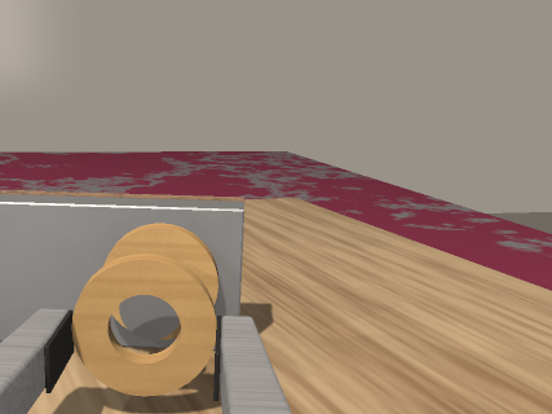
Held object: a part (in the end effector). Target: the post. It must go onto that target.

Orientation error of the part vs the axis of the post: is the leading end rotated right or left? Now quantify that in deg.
Left, 3 degrees
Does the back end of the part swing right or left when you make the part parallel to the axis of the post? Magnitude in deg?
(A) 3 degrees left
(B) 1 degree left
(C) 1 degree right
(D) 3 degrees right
A
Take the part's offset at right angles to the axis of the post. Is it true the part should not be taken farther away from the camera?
No
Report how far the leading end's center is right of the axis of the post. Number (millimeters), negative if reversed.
-0.3
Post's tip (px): x=151, y=309
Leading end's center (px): x=145, y=321
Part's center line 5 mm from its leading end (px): x=144, y=327
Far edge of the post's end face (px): x=141, y=337
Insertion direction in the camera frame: [0.05, -0.28, 0.96]
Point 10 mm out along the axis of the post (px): x=147, y=321
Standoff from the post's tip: 12.8 mm
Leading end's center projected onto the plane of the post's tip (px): x=150, y=306
